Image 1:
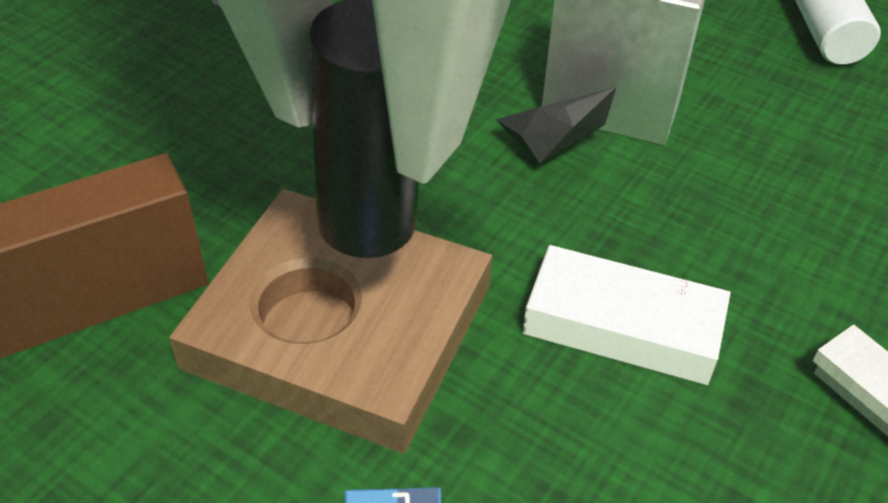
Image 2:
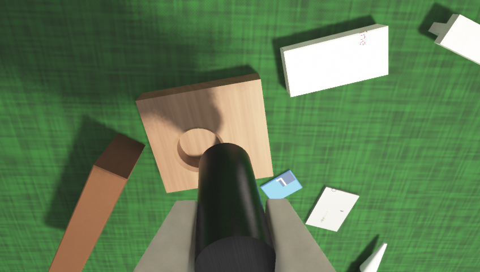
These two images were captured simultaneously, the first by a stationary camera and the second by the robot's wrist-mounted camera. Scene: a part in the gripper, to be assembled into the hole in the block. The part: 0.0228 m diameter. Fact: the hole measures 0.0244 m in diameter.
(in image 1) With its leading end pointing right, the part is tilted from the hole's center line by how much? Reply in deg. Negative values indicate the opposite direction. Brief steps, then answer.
Leading end at [366, 220]
50 mm back along its center line: [370, 44]
If it were straight, that would be at [356, 39]
The difference has a component of 12.4 px right
At about 5.21 px/mm, that's 12.4 / 5.21 = 2.4 mm
Its rear end leans asin(2.4 / 50) = 3° that way, so its leading end points left
Answer: -3

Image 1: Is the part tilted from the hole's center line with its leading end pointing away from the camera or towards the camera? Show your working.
If it were straight, the part would be seen about 44° from end-on
It's seen about 42° from end-on
Its rear end leans 44 - 42 = 2° towards the camera, so its leading end points away from the camera
Answer: away

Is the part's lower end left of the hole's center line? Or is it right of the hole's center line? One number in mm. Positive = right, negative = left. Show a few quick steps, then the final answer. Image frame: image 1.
Leading end at [366, 220], hole at [306, 299]
Gap along the axis ≈ 29.5 mm
Pushed straight in, it lands at [370, 301]
Its miss has a component of 64.3 px right
Scale that way ≈ 3.99 px/mm
Offset = 64.3 / 3.99 = 16.1 mm
Answer: +16.1

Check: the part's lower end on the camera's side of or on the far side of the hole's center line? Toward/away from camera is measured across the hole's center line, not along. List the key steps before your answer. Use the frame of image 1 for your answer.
Image 1: leading end at [366, 220], hole at [306, 299]
Image 2: leading end at [225, 166], hole at [199, 150]
Let g be the gap along the axis, d the offset away from image 1's camera, and s the offset to the right in image 1
s ≈ 16.1 mm
In image 1 it looks 16.1 mm out along the axis: 0.64 g + 0.76 d - 0.04 s = 16.1
In image 2 it looks 4.8 mm out along the axis: 0.49 g - 0.54 d - 0.69 s = 4.8
Solving: g = 29.4 mm, d = -2.8 mm
Answer: camera's side

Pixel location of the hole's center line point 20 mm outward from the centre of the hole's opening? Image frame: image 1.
[299, 245]

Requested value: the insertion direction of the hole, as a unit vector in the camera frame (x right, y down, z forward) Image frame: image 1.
[-0.02, 0.67, 0.74]

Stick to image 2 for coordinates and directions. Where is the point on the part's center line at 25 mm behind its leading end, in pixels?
[229, 202]

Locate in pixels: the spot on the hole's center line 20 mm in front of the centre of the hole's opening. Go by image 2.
[195, 170]

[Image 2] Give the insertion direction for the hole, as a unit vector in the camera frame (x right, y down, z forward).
[-0.03, -0.45, 0.89]

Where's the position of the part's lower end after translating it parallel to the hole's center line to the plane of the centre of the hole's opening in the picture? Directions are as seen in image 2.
[225, 136]

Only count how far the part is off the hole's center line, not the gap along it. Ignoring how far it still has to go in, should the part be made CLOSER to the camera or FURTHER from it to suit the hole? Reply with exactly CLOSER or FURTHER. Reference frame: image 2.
FURTHER
